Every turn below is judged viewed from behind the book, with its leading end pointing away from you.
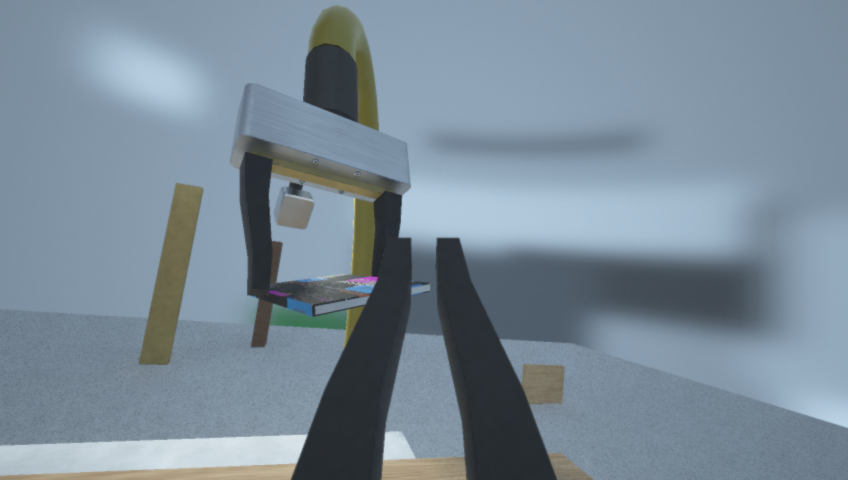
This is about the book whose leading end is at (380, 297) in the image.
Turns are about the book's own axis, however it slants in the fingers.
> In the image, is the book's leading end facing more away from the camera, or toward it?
toward
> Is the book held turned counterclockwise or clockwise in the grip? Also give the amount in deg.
11.9° clockwise
